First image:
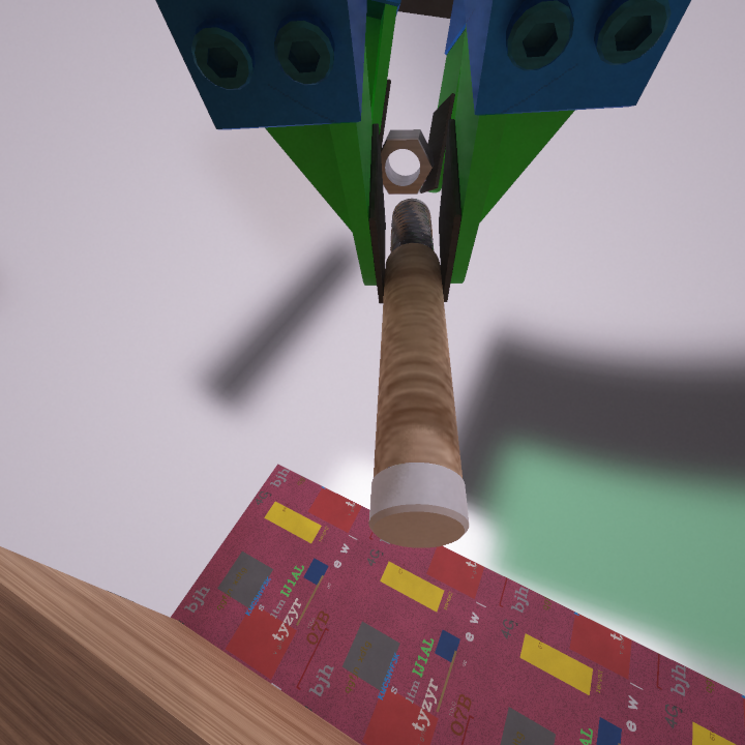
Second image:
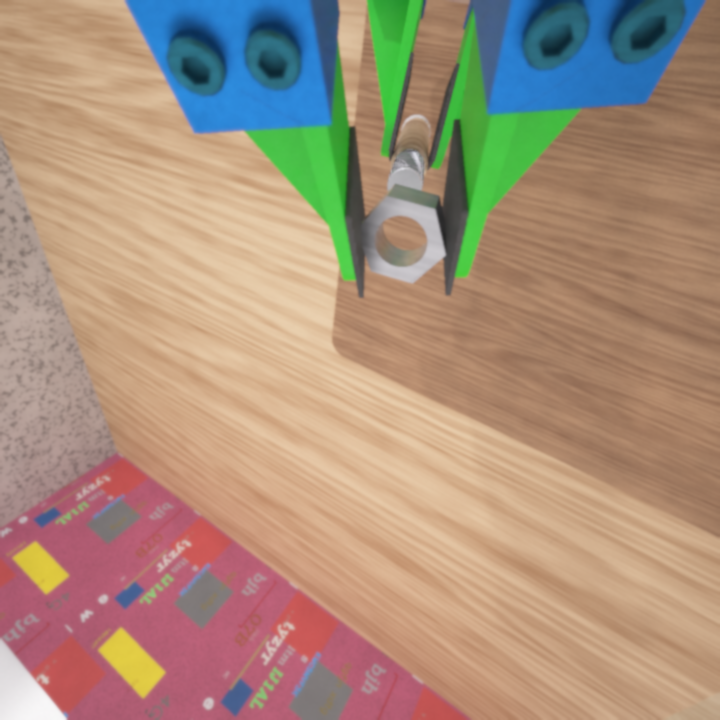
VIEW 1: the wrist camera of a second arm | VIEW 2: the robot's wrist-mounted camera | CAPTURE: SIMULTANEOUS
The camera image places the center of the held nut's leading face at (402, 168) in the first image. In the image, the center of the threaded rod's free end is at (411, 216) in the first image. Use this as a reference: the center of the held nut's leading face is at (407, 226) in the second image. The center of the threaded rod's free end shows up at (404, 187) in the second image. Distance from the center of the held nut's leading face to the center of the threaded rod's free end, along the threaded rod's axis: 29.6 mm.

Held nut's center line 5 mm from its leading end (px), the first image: (404, 162)
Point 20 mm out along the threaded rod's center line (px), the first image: (410, 183)
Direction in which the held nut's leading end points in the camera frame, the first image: [-0.16, 0.71, -0.68]
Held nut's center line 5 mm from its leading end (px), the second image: (403, 235)
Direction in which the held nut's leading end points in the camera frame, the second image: [0.25, -0.62, 0.74]
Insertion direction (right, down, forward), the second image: [0.15, -0.63, 0.76]
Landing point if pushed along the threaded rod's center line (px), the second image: (413, 186)
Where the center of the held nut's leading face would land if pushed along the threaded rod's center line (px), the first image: (402, 214)
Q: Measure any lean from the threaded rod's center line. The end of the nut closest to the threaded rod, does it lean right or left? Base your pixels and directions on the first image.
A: It leans left.
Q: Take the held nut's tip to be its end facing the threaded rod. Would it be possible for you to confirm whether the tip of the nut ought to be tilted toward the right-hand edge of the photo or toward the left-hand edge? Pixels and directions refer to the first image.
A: It ought to be tilted toward the right-hand edge.
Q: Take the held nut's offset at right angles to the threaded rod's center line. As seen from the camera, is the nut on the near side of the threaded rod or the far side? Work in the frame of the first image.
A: near
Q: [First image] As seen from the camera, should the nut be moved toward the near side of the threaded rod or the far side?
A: far
